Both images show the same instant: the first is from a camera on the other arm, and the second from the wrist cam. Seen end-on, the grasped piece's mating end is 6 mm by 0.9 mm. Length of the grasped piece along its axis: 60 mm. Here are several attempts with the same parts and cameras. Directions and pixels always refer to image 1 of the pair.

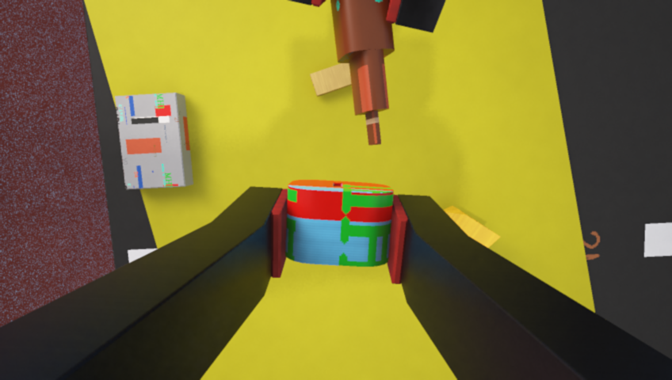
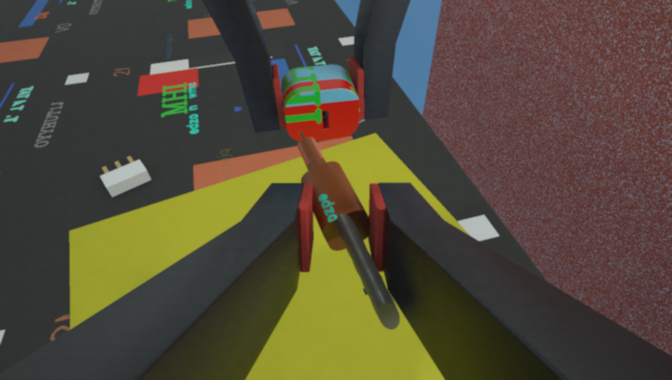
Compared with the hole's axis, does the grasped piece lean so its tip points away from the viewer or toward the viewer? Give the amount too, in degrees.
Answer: 0°

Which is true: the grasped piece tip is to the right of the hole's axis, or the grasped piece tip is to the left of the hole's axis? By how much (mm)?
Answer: Right, 8 mm
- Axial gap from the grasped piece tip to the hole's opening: 10 mm

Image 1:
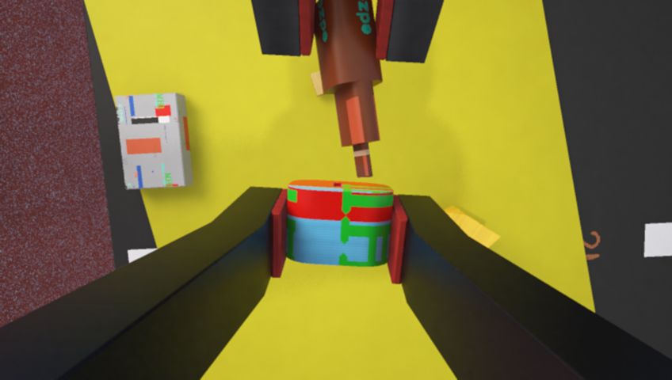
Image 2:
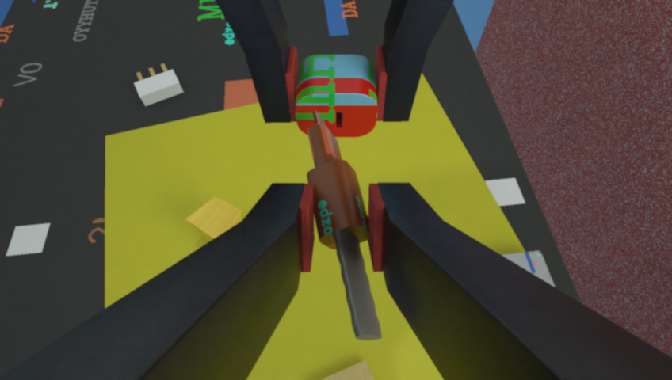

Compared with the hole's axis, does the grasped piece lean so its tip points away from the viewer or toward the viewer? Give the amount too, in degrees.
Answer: Toward, 3°

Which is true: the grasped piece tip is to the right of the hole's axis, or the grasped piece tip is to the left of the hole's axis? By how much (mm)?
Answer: Right, 6 mm
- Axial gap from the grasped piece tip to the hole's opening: 3 mm

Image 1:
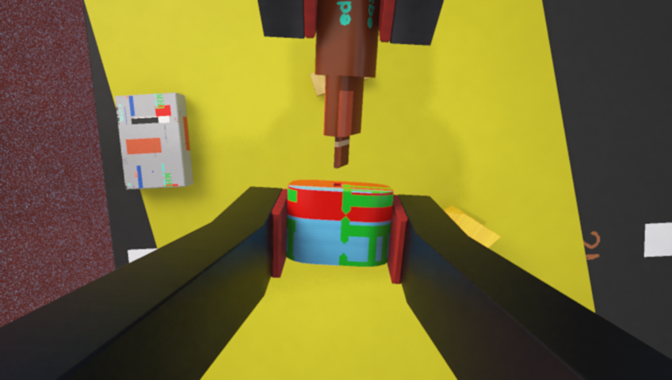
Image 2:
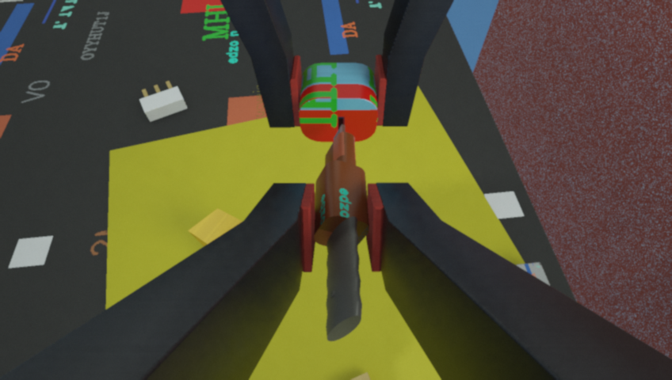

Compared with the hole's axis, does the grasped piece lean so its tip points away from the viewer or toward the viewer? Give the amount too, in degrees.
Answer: Away, 8°

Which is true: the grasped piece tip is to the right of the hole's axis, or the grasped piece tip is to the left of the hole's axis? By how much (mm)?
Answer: Right, 1 mm
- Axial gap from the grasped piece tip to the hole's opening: 4 mm

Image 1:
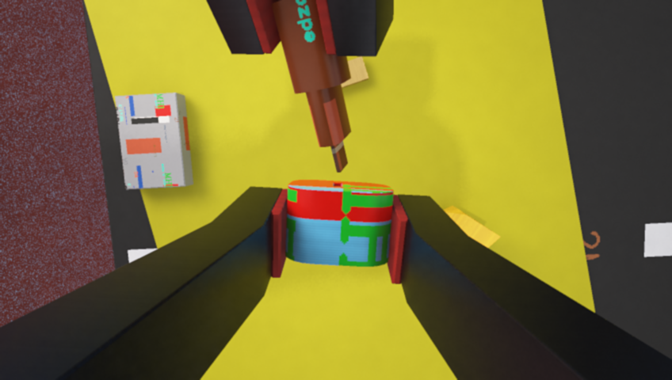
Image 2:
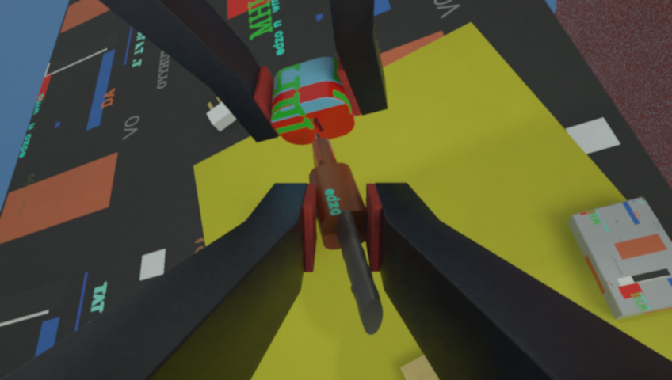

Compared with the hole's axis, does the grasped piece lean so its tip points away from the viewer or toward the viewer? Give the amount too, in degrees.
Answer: Away, 14°

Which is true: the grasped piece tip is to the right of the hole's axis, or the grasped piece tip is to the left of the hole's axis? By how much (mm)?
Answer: Right, 1 mm
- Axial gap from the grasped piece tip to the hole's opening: 4 mm

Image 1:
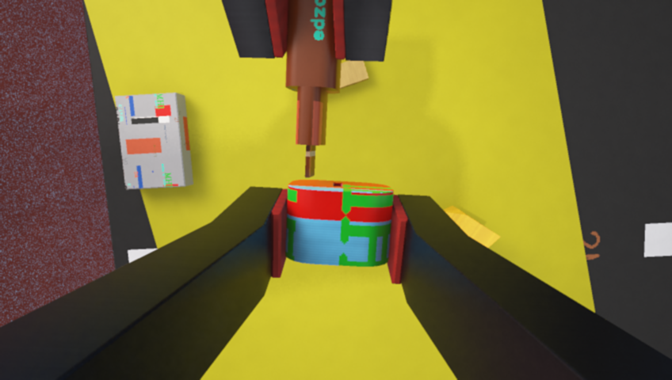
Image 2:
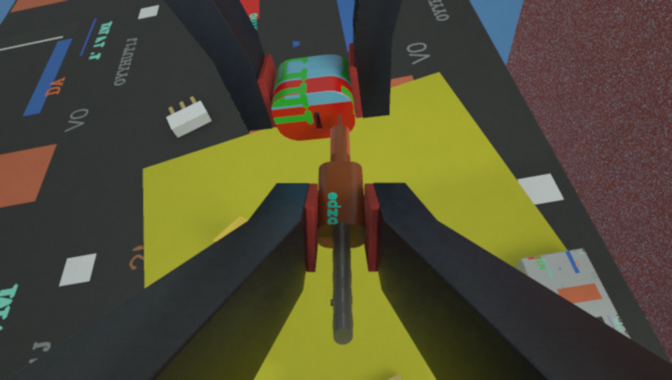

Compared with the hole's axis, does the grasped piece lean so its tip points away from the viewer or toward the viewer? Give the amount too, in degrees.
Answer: 0°

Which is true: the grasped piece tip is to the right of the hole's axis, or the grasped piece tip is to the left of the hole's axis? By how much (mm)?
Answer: Left, 7 mm
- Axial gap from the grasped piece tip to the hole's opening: 2 mm

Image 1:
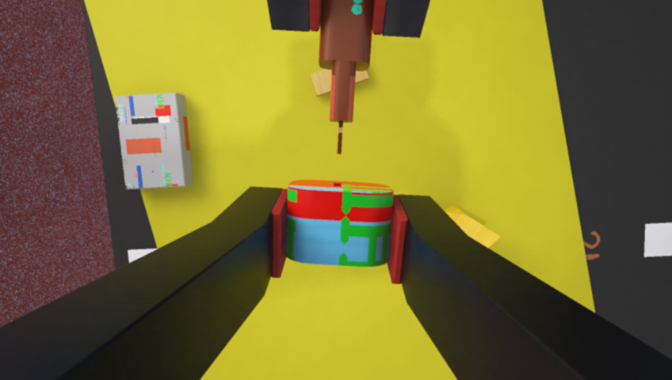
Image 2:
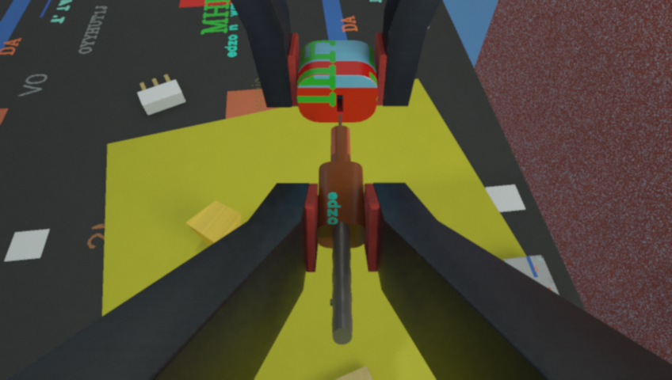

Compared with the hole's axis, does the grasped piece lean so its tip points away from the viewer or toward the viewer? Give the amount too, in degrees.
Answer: 0°

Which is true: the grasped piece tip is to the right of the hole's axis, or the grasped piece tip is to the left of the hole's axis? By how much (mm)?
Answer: 0 mm
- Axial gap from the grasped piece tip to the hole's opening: 7 mm
